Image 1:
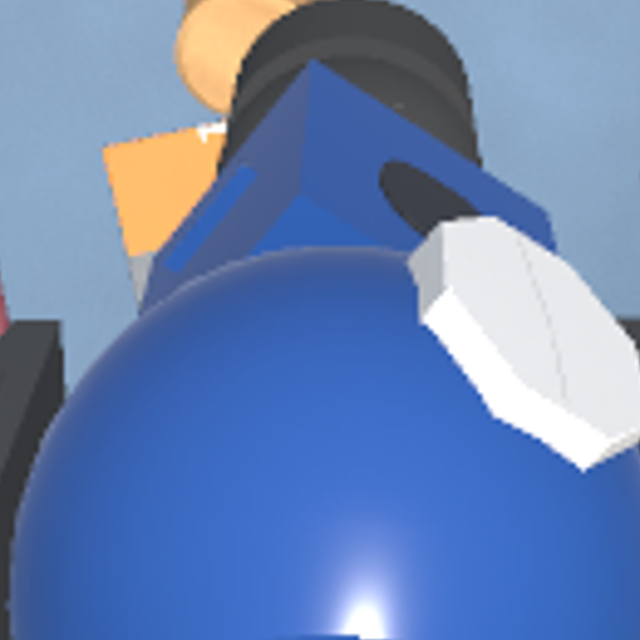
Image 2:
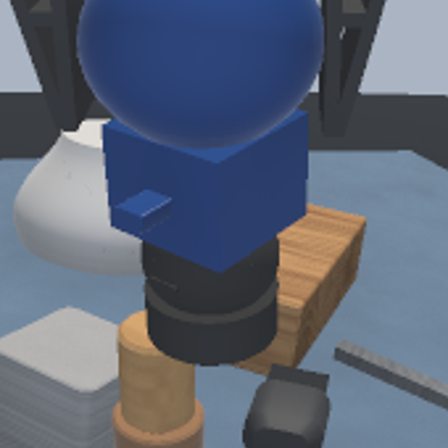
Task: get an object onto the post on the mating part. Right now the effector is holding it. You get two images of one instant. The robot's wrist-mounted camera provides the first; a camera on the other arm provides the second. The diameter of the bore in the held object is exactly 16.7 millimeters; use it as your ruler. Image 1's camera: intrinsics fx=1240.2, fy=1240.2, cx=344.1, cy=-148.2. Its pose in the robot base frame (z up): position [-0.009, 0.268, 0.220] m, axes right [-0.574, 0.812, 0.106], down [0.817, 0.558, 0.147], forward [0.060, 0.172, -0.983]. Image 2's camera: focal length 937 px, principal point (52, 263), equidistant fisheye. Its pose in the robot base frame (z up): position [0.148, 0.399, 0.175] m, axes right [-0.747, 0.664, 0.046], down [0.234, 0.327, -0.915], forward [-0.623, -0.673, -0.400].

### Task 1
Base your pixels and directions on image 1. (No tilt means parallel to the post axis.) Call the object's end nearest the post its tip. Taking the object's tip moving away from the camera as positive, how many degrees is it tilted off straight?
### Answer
-2°
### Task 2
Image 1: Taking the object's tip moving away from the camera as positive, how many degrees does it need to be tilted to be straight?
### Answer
2°
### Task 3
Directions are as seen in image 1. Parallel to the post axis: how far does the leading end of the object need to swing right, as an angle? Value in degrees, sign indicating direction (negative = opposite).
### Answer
-1
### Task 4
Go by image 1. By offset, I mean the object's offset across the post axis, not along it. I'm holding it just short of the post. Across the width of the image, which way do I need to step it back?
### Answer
To the left.
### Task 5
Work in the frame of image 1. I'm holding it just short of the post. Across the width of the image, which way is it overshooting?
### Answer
To the right.
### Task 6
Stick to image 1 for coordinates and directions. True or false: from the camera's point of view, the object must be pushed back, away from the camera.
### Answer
False
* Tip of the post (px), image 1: (246, 58)
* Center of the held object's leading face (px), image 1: (352, 102)
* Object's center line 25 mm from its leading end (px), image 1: (348, 249)
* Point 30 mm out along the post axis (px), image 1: (221, 218)
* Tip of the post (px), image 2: (156, 327)
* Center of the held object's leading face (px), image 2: (212, 326)
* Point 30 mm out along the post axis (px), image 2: (151, 189)
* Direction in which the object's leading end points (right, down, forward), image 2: [0.11, 0.85, 0.52]
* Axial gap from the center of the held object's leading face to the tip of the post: 3.3 mm
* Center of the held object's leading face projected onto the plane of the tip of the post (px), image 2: (212, 340)
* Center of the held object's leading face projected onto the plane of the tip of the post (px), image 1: (351, 87)
